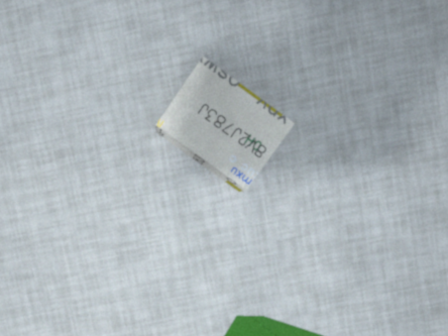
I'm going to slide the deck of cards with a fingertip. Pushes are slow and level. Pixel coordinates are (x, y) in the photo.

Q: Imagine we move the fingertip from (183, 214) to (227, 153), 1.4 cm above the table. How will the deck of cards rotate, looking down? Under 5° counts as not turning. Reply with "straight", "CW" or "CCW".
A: CCW
